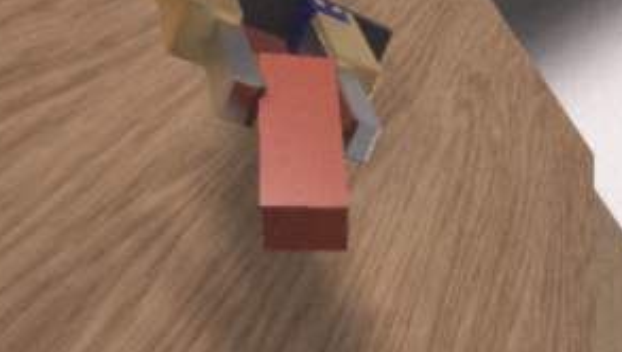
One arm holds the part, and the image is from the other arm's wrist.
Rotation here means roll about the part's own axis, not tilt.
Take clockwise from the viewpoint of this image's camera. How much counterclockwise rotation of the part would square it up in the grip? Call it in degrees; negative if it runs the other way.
-23

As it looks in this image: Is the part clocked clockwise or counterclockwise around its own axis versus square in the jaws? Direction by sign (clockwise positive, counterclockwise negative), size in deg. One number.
-23

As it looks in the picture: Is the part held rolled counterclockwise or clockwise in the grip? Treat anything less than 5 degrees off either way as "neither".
counterclockwise
